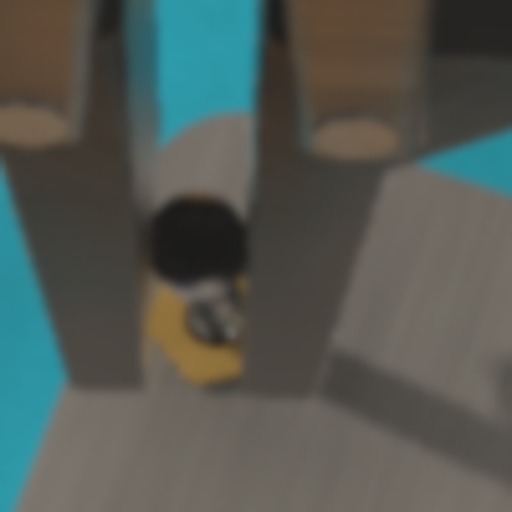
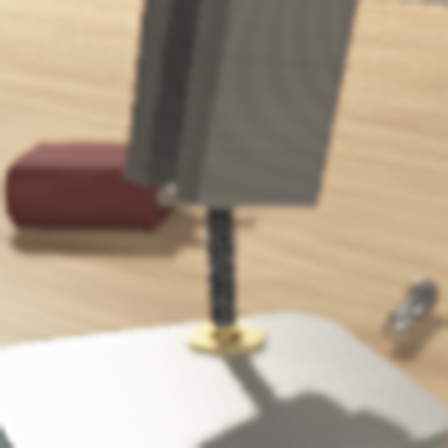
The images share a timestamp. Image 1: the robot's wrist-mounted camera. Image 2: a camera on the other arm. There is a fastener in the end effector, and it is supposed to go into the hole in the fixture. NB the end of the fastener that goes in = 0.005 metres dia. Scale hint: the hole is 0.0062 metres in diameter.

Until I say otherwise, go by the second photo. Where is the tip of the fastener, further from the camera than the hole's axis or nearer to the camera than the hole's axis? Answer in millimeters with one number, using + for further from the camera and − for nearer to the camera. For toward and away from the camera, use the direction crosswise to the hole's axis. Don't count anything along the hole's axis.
-0.4

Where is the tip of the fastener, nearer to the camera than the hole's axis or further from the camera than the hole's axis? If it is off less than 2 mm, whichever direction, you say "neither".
neither

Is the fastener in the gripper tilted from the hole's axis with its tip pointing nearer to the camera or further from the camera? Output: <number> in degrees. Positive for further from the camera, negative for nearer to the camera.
0

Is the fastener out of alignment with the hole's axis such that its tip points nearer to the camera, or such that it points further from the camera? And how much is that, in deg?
0°

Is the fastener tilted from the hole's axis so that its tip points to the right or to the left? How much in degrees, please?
0°
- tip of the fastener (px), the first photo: [217, 315]
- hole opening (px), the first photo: [217, 313]
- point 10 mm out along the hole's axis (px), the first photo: [209, 290]
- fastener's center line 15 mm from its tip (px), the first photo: [206, 278]
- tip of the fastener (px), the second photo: [223, 324]
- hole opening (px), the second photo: [225, 334]
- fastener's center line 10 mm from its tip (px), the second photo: [221, 262]
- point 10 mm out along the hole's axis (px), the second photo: [223, 273]
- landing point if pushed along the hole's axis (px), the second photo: [224, 335]
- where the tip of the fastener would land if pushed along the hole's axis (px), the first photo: [218, 319]
